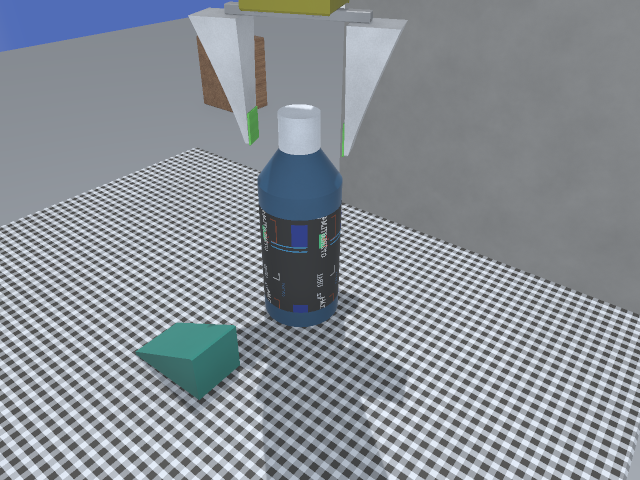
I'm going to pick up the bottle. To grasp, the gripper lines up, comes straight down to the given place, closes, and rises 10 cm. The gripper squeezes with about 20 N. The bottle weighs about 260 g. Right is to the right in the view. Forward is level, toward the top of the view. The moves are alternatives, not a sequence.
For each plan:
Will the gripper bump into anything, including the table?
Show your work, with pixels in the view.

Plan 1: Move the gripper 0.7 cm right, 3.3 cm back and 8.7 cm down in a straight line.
Path of the gripper's tip: [298, 146] to [308, 278]
Height above the table: 13.7 cm to 5.0 cm
After 2.4 cm, a finger hits the bottle at [261, 171].
Answer: Yes

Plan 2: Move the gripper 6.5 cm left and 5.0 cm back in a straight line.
Path of the gripper's tip: [298, 146] to [186, 179]
Height above the table: 13.7 cm to 13.7 cm
Nothing is in the way.
Answer: No

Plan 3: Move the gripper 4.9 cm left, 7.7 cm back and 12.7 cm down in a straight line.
Path of the gripper's tip: [298, 146] to [226, 362]
Height above the table: 13.7 cm to 1.0 cm
After 2.7 cm, a finger hits the bottle at [334, 184].
Answer: Yes
